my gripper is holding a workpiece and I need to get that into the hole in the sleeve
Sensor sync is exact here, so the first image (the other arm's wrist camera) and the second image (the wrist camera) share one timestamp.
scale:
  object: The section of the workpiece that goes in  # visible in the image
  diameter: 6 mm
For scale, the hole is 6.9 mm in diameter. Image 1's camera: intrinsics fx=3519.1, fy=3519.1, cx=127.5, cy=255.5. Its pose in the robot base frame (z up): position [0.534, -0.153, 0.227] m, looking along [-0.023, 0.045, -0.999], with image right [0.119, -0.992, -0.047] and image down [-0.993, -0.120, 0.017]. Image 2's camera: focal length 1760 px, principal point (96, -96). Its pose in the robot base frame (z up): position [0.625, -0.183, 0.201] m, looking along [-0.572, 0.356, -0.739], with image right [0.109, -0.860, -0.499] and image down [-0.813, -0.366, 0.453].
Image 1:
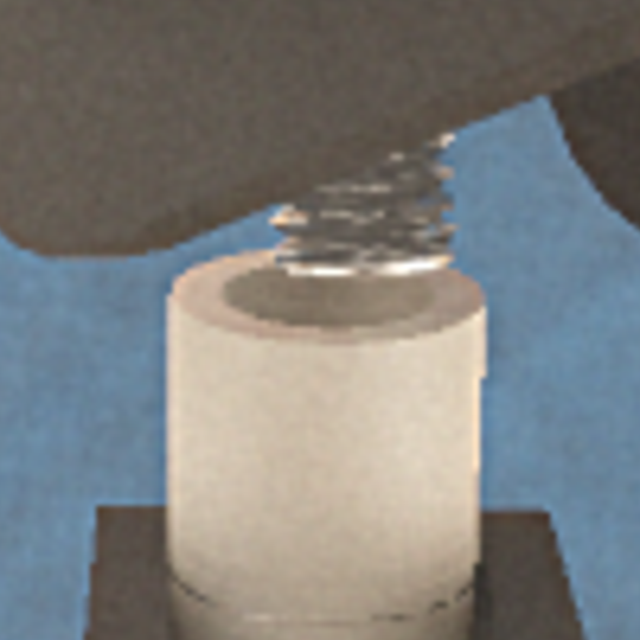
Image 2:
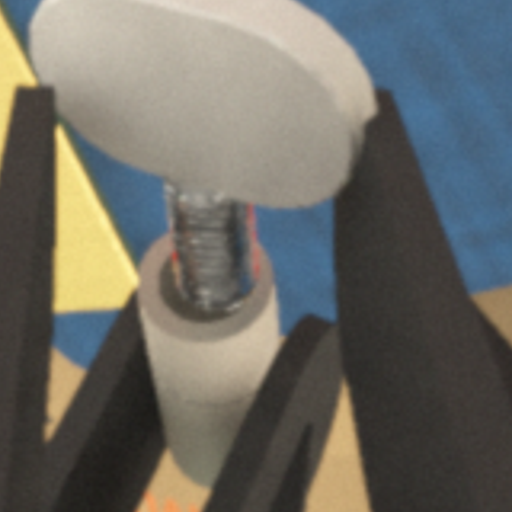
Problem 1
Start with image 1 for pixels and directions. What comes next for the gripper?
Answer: Tilt the workpiece's back end 4 degrees to the right and 8 degrees toward the viewer, pivoting on its tip. Move the workpiece 1.2 mm to the left. Then slide it straight in.
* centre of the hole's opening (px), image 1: (327, 293)
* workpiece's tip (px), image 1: (365, 263)
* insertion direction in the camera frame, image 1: [0.00, 0.95, 0.30]
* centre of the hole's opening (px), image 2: (204, 281)
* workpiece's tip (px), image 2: (217, 280)
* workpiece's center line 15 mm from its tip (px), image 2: (201, 131)
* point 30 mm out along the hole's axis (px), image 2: (166, 16)
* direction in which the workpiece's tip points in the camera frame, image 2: [0.11, 0.79, 0.60]
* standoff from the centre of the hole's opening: 1.1 mm
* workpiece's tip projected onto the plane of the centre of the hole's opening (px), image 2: (218, 288)
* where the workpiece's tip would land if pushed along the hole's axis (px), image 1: (365, 295)

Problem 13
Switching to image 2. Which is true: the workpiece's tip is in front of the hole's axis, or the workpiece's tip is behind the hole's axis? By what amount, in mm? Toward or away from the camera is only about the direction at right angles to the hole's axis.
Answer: 0.7 mm in front

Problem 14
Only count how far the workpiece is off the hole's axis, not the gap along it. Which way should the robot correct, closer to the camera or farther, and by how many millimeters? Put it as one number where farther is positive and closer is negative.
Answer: +0.7 mm
